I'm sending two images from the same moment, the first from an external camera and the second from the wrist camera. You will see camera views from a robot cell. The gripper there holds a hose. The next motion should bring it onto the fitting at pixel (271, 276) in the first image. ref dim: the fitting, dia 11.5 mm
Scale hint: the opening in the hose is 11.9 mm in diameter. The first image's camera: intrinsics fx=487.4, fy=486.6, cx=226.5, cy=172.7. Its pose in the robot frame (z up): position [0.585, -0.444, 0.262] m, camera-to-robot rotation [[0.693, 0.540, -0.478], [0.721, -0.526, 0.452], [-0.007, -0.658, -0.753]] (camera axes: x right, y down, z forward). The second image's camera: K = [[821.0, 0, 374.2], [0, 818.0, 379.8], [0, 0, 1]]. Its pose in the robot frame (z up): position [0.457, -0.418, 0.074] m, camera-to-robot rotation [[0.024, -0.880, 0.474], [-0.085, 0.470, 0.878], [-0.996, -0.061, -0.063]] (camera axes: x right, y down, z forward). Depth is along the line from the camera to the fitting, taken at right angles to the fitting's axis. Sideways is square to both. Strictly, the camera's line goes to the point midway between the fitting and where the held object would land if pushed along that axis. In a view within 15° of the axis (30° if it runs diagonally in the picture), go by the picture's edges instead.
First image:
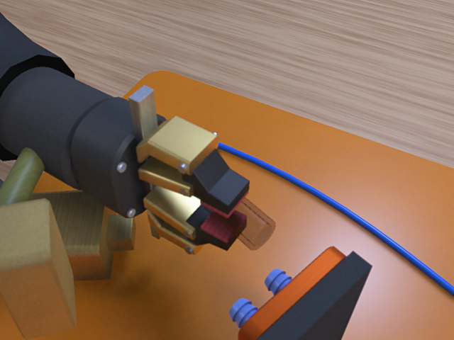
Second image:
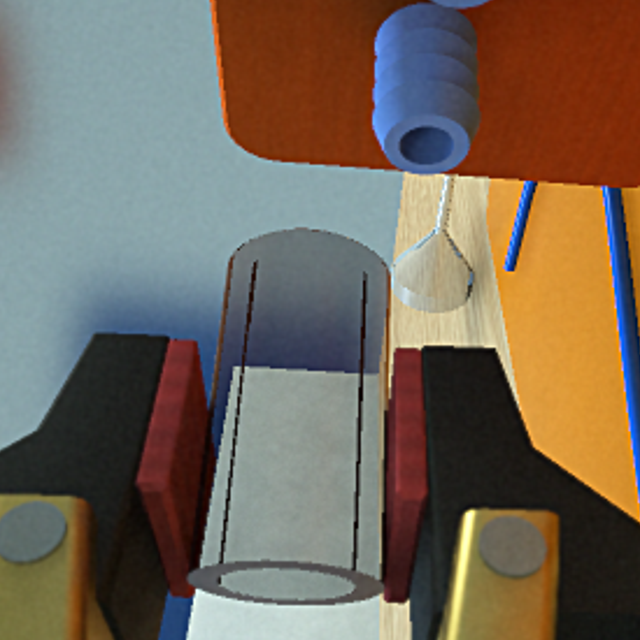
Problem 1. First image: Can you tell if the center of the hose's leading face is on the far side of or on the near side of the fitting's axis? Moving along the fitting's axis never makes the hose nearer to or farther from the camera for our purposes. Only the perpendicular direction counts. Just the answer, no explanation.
near side
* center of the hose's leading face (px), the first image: (263, 236)
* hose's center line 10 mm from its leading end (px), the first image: (247, 222)
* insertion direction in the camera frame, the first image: [0.67, 0.55, -0.49]
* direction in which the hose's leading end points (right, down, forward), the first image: [0.67, 0.55, -0.49]
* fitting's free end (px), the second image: (426, 146)
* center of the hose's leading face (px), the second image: (309, 277)
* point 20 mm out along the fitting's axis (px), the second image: (426, 308)
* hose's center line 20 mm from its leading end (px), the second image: (296, 456)
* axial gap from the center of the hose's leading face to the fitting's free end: 12.8 mm
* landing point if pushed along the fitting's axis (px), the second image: (316, 181)
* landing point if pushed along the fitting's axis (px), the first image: (283, 254)
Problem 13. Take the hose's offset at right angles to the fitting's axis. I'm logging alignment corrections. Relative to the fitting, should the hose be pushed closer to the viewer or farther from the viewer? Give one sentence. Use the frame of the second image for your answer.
It should be pushed closer to the viewer.
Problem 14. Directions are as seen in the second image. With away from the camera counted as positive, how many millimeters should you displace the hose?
-6.2 mm
